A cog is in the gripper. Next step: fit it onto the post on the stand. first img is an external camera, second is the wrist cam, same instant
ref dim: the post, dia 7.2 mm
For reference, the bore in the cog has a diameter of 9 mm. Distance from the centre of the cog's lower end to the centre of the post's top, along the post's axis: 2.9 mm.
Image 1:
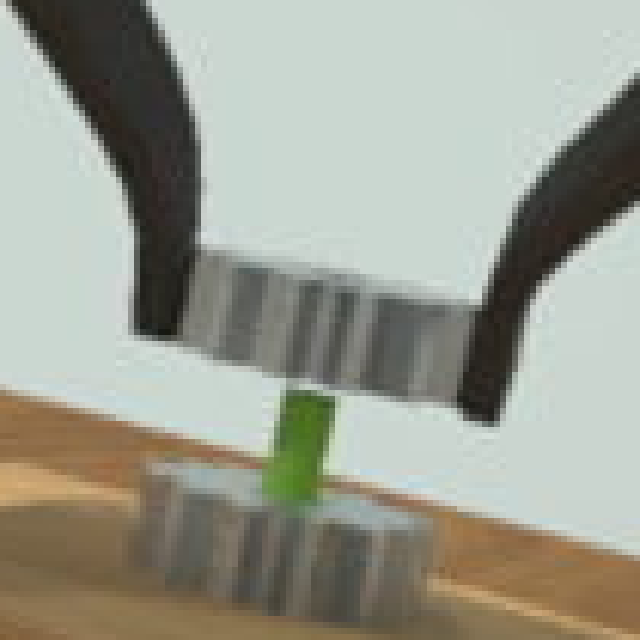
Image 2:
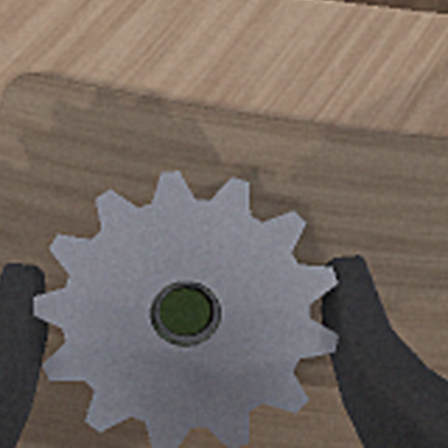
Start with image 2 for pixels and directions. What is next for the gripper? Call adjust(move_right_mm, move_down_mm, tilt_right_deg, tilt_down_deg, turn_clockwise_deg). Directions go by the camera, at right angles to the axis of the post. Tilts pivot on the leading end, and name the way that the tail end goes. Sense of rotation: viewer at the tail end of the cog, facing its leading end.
adjust(-0.4, -0.1, 0, 0, 0)
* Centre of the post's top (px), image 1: [311, 393]
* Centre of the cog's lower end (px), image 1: [319, 372]
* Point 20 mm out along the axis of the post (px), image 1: [344, 242]
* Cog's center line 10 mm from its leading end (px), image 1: [335, 297]
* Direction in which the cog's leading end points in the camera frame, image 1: [-0.20, 0.97, 0.11]
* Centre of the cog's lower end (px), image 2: [187, 312]
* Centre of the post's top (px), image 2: [184, 311]
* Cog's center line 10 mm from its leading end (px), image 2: [186, 313]
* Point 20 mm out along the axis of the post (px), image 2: [181, 313]
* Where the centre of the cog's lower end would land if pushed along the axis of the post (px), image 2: [187, 312]
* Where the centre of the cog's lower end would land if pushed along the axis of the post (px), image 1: [314, 394]
